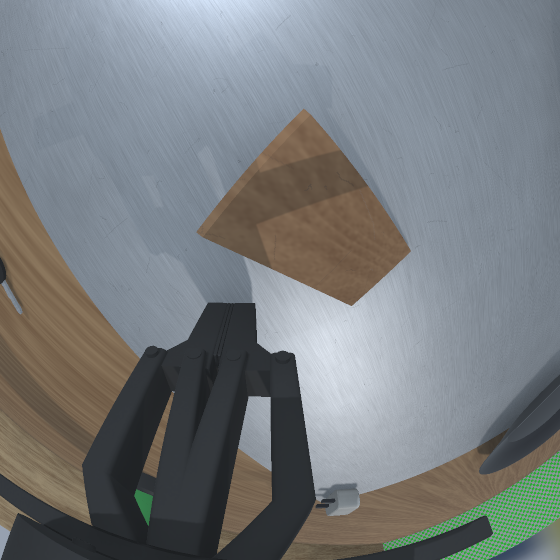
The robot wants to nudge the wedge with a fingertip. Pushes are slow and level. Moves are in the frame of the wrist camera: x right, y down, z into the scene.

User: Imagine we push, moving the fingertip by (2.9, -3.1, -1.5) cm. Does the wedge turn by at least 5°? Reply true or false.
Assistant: true
